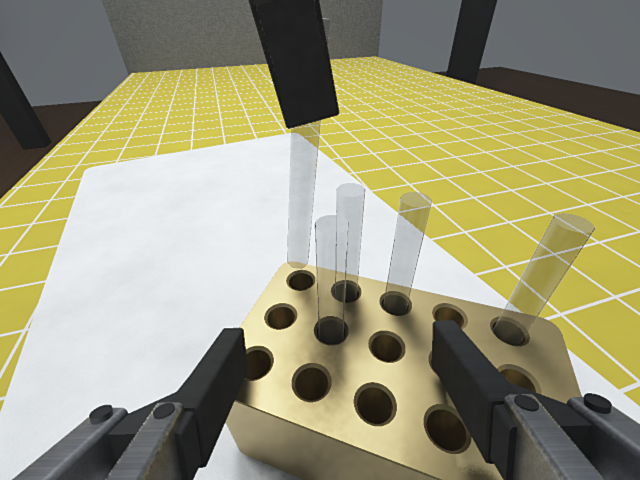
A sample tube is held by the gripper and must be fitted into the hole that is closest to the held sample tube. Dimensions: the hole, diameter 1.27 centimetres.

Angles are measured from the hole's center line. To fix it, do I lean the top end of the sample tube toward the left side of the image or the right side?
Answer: Left side

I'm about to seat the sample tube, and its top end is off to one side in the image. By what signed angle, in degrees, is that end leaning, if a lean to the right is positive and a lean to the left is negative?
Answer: 6°

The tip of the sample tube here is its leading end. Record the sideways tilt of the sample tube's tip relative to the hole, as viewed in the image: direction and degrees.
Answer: Left, 6°

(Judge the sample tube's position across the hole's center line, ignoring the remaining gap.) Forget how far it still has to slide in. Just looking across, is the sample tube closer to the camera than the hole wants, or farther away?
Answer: farther away

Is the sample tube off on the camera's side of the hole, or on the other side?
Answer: the other side

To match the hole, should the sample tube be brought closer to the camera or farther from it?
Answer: Closer

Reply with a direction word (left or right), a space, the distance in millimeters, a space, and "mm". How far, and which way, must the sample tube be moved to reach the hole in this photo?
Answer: right 0.9 mm

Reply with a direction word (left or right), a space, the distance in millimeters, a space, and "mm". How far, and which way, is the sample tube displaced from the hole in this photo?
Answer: left 0.9 mm

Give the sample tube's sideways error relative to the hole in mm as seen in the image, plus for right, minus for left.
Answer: -0.9 mm
